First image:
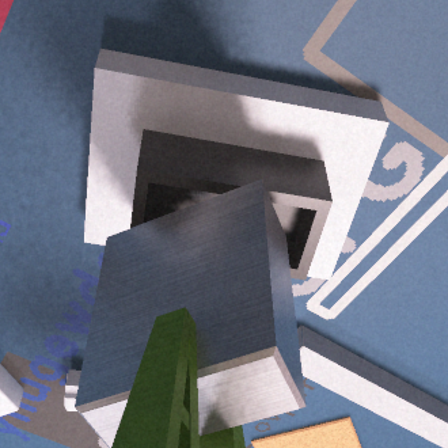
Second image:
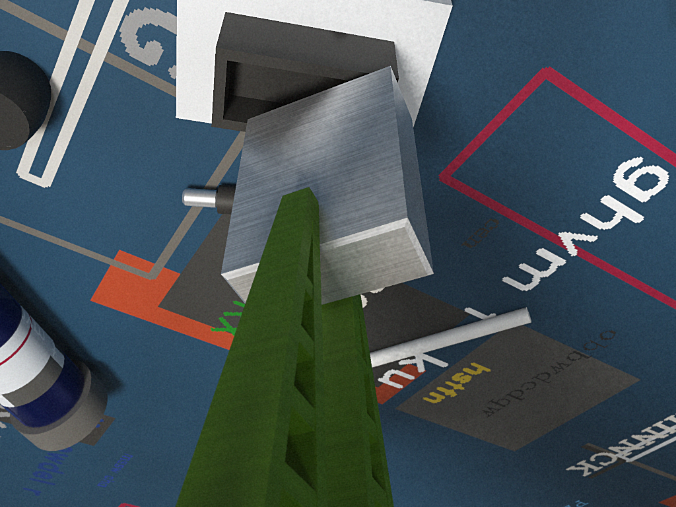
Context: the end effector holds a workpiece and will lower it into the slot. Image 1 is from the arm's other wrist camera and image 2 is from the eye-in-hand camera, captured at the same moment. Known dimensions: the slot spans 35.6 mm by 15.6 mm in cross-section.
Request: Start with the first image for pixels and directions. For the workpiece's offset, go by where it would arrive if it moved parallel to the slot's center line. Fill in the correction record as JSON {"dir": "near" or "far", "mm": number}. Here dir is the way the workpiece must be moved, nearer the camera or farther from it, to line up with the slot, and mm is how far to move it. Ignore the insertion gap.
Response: {"dir": "far", "mm": 1.0}
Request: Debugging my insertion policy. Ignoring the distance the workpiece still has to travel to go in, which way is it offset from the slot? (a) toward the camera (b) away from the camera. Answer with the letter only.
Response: a
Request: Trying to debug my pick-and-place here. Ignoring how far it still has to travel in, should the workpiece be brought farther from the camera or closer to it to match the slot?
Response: Farther
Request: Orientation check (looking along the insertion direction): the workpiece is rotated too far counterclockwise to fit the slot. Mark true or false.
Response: True
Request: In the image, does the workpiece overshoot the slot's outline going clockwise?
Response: No.
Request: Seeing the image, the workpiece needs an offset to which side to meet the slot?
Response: The right
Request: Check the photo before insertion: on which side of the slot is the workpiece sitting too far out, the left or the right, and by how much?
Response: The left, 6.4 mm
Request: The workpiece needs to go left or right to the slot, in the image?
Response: Right
